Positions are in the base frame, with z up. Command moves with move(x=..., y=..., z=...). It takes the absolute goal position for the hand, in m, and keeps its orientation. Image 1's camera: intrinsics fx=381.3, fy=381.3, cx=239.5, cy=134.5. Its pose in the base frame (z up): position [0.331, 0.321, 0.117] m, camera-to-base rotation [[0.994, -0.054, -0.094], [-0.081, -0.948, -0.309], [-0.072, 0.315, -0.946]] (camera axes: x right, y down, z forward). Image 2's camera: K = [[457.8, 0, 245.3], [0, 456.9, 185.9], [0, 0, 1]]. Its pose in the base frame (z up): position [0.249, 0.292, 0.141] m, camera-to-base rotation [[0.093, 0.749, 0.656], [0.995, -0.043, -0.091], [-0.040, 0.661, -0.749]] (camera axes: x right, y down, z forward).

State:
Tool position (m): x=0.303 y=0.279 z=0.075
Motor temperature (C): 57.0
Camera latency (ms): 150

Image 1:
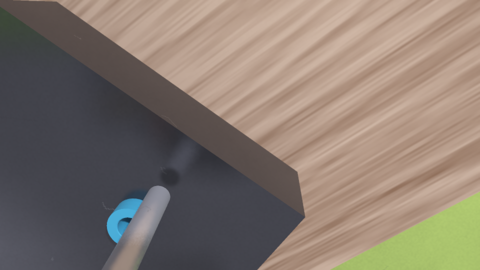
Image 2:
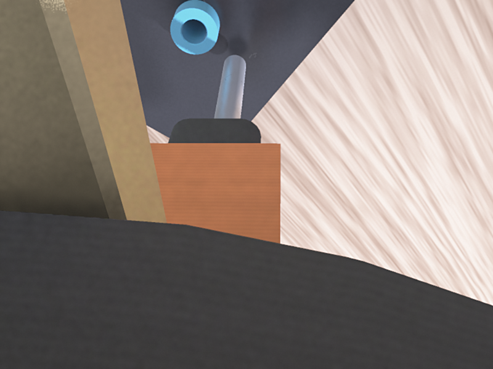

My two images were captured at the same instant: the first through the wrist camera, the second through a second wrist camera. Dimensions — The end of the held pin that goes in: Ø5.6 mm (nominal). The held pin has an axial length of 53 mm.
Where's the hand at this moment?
x=0.303 y=0.279 z=0.075

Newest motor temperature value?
57.0 C
